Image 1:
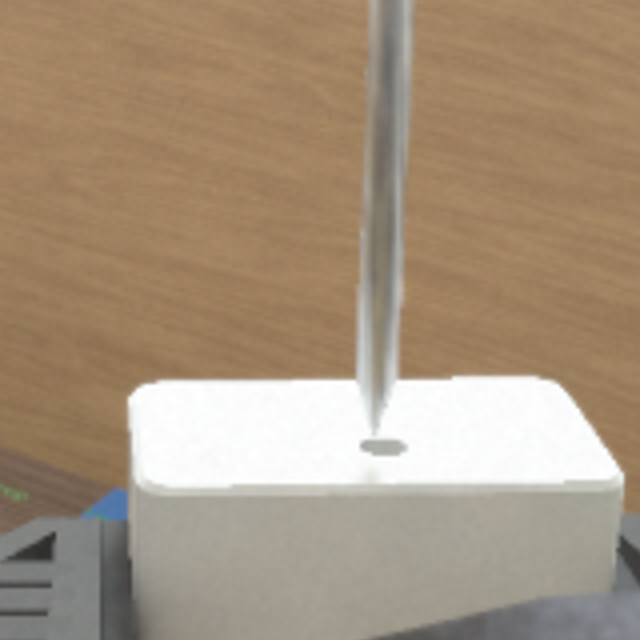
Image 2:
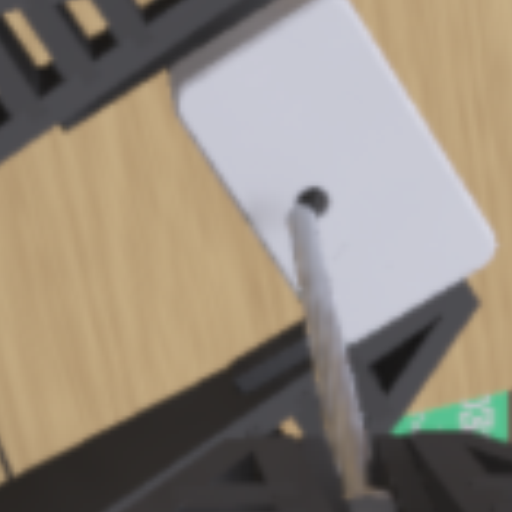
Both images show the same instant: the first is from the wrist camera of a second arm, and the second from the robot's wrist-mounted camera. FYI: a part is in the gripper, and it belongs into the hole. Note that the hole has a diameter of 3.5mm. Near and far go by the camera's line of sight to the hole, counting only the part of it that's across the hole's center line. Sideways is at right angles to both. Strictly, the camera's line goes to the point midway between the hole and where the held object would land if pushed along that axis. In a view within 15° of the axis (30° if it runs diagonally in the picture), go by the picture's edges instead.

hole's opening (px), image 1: (384,446)

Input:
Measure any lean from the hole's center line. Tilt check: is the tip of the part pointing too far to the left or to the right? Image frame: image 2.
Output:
right

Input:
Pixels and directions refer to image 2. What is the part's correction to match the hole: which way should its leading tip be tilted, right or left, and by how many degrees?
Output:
Left, 2 degrees
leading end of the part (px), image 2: (298,206)
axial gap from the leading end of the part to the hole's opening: 1.5 mm
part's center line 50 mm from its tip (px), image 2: (337,397)

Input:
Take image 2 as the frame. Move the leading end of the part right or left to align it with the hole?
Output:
right
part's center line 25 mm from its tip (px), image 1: (389,78)
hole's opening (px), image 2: (312,203)

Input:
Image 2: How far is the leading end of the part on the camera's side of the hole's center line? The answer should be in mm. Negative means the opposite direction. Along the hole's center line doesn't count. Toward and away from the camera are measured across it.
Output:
0.7
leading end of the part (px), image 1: (374,434)
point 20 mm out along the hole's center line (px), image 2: (336,266)
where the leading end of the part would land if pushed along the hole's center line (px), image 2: (296,202)
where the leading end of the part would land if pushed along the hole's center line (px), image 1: (372,454)
